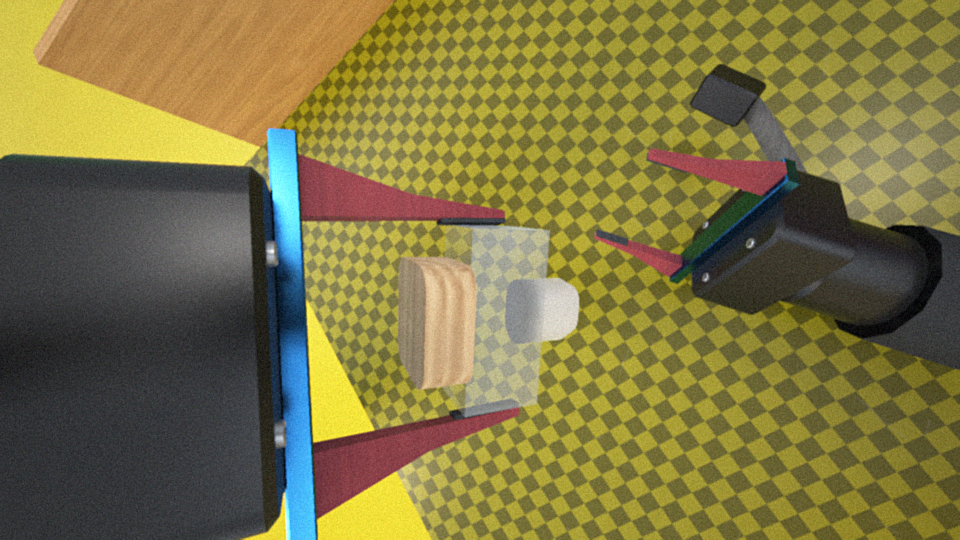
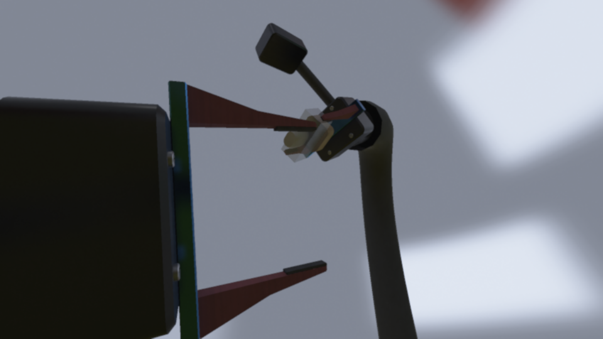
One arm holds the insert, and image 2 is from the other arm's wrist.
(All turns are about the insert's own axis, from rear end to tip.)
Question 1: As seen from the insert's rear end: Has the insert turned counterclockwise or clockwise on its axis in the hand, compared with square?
clockwise
